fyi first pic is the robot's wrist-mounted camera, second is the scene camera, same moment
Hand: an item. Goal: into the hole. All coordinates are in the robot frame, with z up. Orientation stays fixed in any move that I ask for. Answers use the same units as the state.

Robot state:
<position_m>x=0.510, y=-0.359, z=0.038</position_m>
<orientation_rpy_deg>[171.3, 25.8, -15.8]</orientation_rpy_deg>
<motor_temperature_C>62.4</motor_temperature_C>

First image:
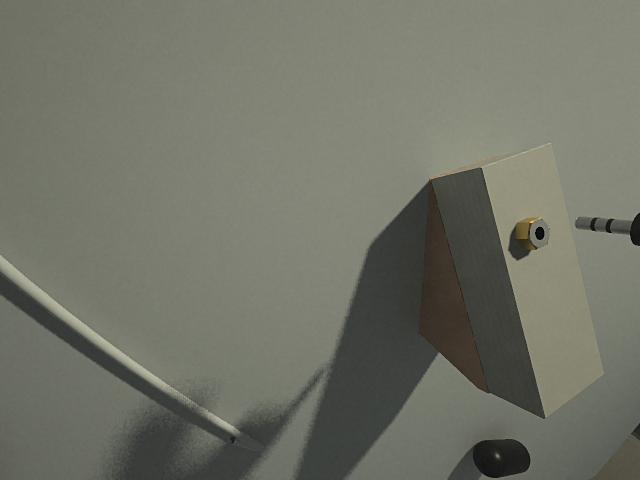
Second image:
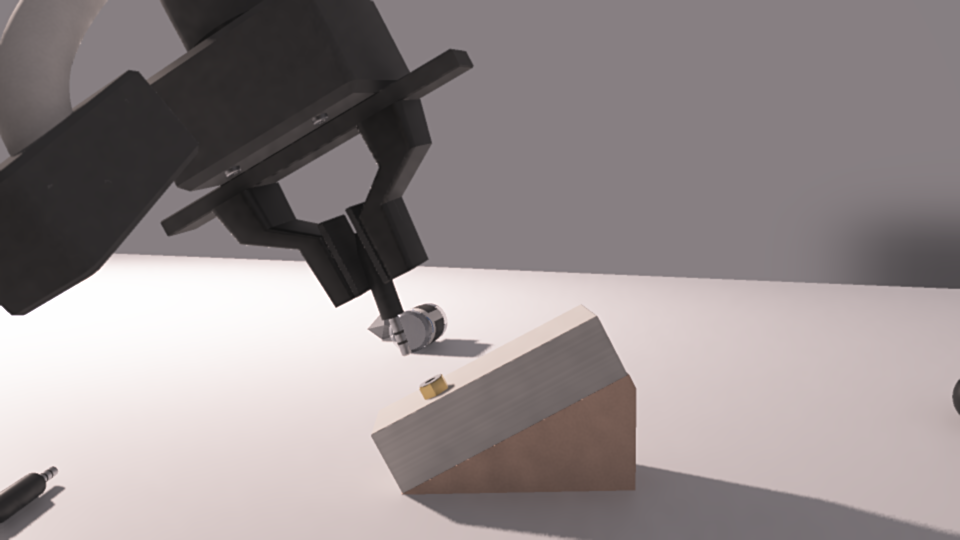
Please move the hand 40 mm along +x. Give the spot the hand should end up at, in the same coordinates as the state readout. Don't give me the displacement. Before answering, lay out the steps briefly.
Now at x=0.510, y=-0.359, z=0.038
Move by x=0.040, y=0.000, z=0.000
x: 0.510 + 0.040 = 0.550
y: -0.359 + 0.000 = -0.359
z: 0.038 + 0.000 = 0.038
Answer: x=0.550, y=-0.359, z=0.038
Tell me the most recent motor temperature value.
62.4 C
